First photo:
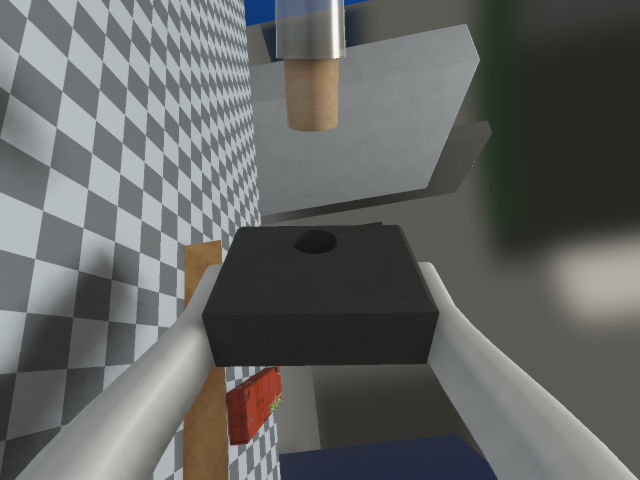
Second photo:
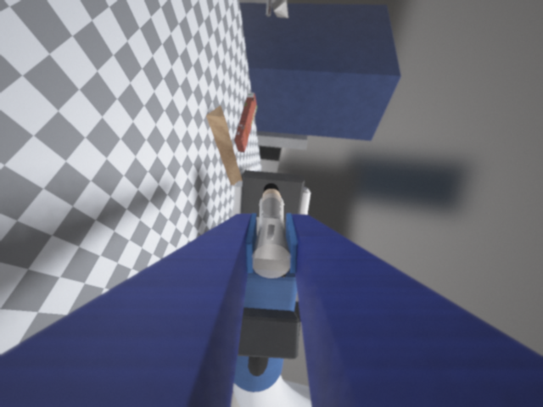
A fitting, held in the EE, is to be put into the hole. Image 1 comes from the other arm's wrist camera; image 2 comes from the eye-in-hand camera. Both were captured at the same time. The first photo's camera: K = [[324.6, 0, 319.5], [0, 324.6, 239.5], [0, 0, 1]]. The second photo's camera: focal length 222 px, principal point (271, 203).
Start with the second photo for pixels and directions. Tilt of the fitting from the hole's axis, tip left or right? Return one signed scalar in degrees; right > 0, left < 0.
0
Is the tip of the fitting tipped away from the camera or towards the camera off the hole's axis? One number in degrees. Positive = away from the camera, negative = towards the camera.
0
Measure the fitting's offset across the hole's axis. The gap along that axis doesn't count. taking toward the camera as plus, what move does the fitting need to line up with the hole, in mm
-4.4 mm
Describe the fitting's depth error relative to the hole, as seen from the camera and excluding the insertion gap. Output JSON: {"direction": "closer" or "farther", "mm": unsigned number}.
{"direction": "closer", "mm": 4.4}
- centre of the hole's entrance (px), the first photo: (315, 241)
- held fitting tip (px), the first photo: (312, 125)
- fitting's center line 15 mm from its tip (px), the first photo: (310, 48)
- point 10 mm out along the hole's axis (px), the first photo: (314, 206)
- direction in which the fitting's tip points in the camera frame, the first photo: [0.01, 0.85, 0.53]
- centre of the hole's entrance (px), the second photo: (271, 190)
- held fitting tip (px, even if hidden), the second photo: (271, 197)
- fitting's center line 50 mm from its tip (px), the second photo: (271, 235)
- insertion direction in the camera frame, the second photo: [0.00, -0.36, 0.93]
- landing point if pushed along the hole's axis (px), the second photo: (271, 184)
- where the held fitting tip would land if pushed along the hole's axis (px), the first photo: (314, 232)
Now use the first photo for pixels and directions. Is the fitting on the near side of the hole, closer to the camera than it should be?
No
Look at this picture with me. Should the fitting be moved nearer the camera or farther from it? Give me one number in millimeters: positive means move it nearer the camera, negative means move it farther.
+4.4 mm
